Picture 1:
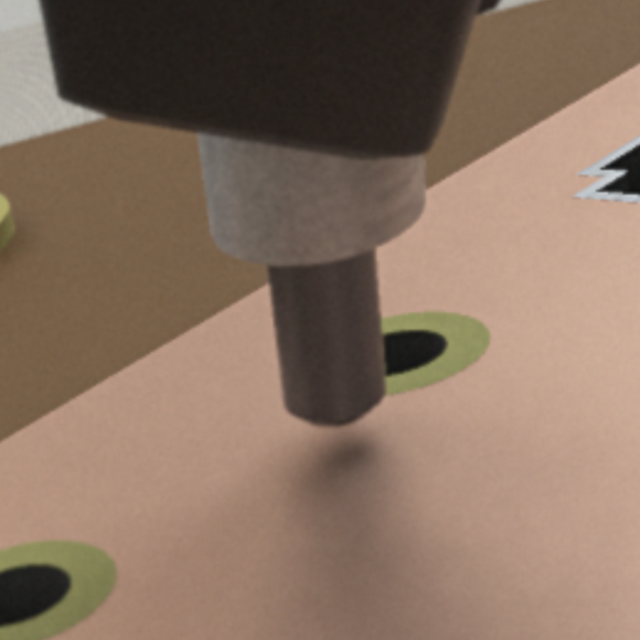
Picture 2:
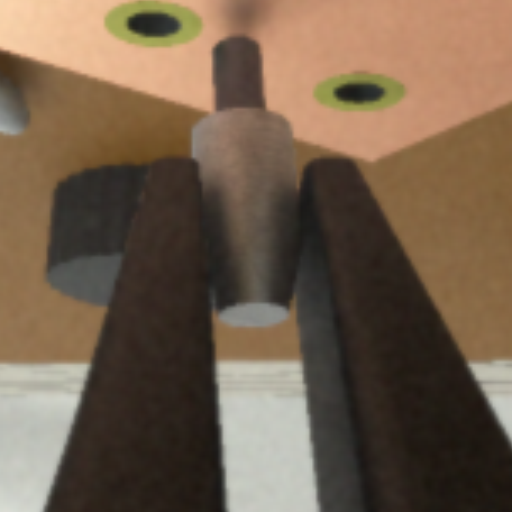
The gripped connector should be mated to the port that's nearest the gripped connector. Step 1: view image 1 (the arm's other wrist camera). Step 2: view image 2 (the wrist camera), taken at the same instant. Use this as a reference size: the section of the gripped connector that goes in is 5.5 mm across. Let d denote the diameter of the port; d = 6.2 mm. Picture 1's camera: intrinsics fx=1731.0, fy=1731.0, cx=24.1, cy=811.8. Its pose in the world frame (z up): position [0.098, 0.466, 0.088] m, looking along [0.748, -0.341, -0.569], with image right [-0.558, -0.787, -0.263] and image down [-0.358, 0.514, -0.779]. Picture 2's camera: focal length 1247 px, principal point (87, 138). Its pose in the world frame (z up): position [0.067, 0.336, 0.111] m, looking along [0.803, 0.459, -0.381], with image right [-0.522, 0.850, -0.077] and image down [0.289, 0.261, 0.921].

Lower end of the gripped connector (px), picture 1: (335, 408)
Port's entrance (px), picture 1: (393, 353)
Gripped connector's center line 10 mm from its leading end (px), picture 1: (318, 233)
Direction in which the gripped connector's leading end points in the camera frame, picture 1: [0.20, 0.72, 0.66]
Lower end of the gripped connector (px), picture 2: (235, 44)
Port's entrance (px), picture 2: (153, 24)
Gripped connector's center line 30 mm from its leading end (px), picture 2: (252, 301)
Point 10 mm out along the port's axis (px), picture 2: (148, 107)
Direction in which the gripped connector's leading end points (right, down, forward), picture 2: [0.00, -0.88, 0.47]
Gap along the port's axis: 1.3 mm
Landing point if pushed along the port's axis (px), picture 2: (236, 33)
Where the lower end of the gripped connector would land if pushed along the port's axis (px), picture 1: (339, 430)
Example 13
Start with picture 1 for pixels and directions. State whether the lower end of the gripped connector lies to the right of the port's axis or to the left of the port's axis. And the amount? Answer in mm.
Left, 3.6 mm
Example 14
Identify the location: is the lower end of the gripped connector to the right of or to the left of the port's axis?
Left
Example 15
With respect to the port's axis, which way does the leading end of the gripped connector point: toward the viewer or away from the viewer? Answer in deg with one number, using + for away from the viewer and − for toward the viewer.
+5.9
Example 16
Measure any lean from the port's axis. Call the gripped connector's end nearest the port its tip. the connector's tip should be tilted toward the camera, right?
yes
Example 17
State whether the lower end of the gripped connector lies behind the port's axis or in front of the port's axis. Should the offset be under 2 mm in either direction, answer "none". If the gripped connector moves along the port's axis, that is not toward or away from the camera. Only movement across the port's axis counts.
In front
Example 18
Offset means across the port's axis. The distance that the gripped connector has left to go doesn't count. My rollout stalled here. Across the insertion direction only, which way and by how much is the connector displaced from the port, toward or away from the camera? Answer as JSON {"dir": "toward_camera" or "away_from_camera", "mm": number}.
{"dir": "toward_camera", "mm": 8.5}
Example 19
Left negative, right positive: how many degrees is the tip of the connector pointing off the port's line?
-4.0°
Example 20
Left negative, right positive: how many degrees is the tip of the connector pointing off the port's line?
-4.0°
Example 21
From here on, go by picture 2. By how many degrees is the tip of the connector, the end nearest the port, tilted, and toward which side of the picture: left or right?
4.7° to the left
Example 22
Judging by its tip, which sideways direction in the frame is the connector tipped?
Left
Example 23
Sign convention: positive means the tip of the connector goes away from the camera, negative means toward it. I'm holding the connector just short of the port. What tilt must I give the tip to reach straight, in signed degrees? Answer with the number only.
-5.4
